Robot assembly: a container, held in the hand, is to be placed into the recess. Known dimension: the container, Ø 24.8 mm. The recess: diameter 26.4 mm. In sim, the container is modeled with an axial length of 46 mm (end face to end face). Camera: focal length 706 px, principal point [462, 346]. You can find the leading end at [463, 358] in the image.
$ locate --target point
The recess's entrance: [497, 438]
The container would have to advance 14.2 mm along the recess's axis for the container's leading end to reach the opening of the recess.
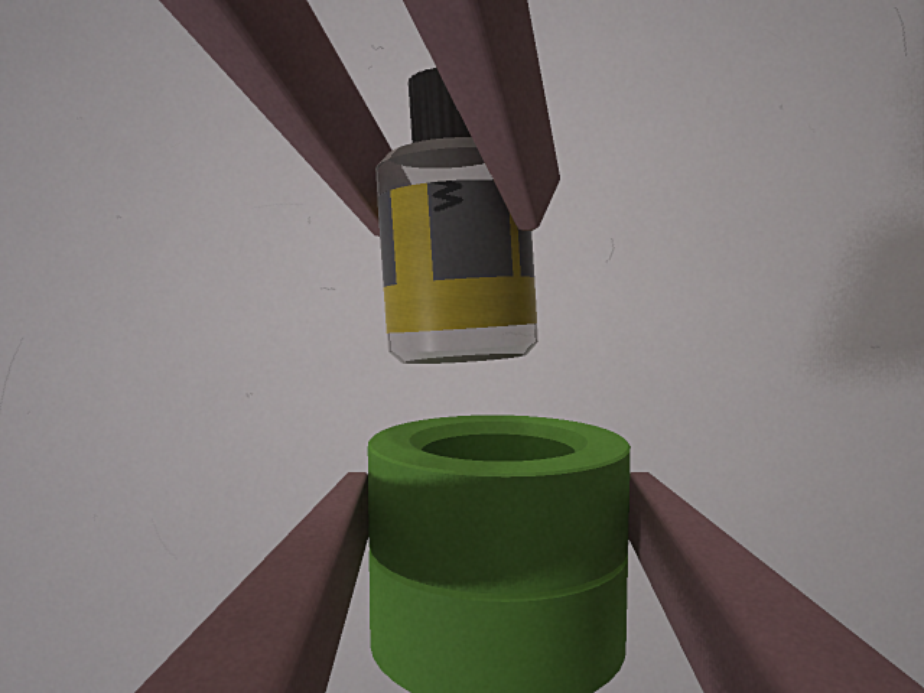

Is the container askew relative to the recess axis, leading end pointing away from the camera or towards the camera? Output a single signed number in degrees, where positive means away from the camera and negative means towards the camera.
-3
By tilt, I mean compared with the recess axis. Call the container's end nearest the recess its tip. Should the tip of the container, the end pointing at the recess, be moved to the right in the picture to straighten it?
No
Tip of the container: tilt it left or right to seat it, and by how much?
Left by 4°
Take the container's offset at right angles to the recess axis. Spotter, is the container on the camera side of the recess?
Yes
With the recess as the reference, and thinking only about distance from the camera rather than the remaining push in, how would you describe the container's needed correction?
Further from the camera
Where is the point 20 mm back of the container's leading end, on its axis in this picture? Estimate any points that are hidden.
[456, 237]
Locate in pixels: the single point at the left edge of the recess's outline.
[421, 438]
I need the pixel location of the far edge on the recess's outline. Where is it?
[496, 423]
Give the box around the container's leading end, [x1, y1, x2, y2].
[401, 353, 526, 364]
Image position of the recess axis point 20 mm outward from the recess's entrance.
[498, 322]
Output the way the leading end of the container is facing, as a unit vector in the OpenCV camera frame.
[0.06, 1.00, 0.04]
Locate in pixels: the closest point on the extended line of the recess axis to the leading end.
[498, 356]
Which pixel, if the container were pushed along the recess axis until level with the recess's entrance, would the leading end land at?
[463, 442]
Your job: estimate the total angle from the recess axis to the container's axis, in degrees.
5
